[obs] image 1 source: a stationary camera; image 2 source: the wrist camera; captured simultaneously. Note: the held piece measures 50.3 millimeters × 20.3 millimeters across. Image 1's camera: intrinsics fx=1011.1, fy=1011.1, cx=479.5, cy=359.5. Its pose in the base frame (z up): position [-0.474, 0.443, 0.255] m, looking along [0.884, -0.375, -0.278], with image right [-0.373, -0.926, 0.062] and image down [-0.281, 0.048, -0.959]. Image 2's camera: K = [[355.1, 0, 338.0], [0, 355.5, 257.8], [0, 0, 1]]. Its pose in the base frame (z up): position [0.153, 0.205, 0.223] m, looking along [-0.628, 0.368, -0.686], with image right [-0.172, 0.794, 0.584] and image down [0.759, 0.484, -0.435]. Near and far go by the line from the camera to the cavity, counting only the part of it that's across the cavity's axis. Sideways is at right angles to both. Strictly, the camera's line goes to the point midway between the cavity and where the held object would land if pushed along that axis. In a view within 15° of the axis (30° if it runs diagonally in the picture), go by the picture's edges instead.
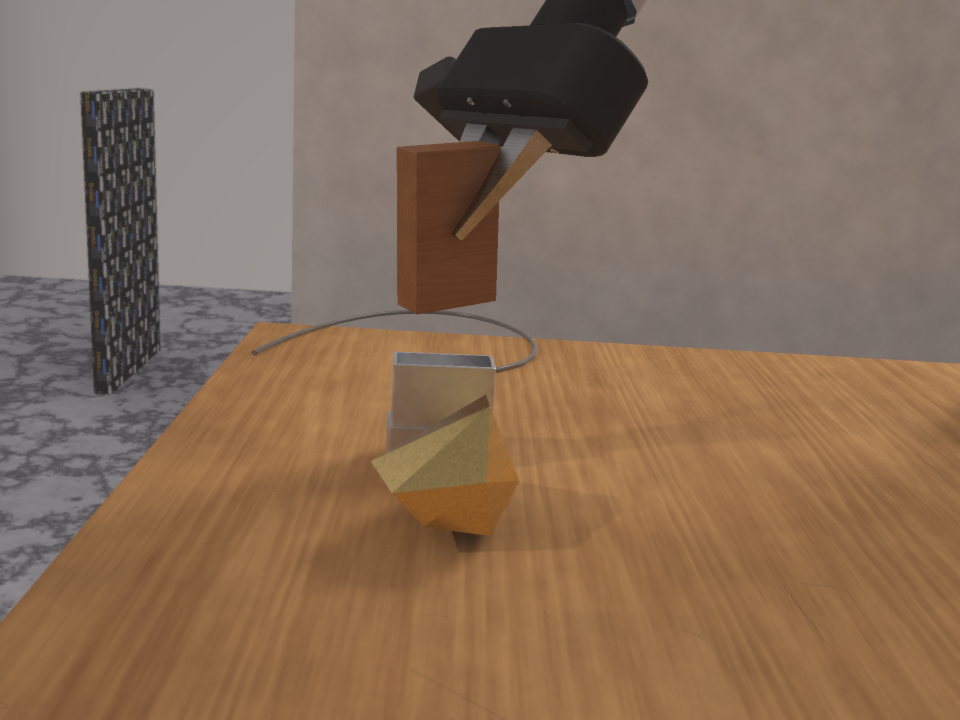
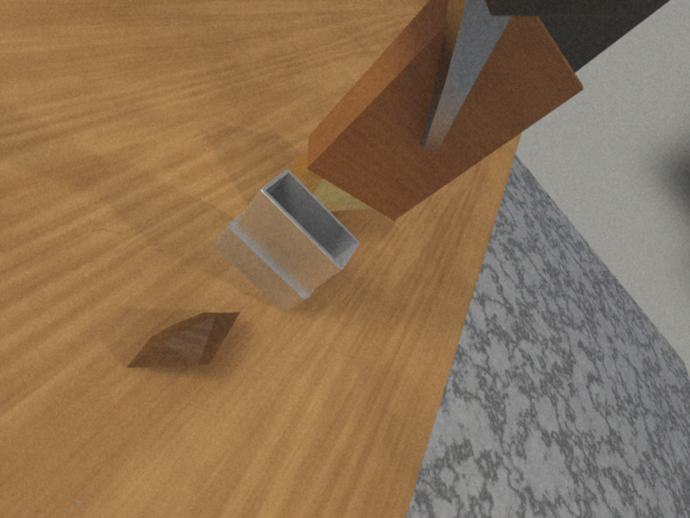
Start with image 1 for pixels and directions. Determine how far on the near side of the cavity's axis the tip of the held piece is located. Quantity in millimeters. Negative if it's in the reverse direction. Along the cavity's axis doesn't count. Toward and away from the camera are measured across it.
0.0
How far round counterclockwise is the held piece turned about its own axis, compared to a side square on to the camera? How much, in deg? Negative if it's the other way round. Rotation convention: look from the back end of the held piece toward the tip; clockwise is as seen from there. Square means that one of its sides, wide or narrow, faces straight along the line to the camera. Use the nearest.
+32
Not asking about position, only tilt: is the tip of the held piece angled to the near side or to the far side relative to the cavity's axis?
Far side
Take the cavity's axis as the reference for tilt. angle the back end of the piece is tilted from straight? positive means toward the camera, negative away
+4°
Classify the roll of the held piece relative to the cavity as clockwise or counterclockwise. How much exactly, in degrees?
Counterclockwise, 30 deg
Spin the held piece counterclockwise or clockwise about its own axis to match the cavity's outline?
Clockwise
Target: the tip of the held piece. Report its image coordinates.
[447, 303]
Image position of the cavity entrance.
[444, 359]
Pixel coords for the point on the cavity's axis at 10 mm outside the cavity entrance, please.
[445, 342]
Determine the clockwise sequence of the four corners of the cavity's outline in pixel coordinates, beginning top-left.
[397, 352], [489, 356], [492, 367], [396, 363]
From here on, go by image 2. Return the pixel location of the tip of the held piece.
[352, 181]
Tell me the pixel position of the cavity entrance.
[314, 217]
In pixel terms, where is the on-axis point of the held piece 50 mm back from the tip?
[444, 100]
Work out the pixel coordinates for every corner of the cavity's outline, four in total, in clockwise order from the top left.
[265, 190], [288, 172], [357, 242], [341, 265]
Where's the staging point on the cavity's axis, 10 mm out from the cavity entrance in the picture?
[325, 207]
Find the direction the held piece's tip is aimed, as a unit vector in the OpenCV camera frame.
[-0.64, 0.45, 0.62]
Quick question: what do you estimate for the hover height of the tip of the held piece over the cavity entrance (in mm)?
32.0 mm
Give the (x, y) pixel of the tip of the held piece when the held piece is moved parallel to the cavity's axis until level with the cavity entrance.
[314, 217]
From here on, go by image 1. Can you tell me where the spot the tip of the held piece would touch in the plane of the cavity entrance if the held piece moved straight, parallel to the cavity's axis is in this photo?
[444, 359]
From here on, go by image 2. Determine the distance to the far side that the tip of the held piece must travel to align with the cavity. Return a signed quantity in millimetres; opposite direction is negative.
0.0
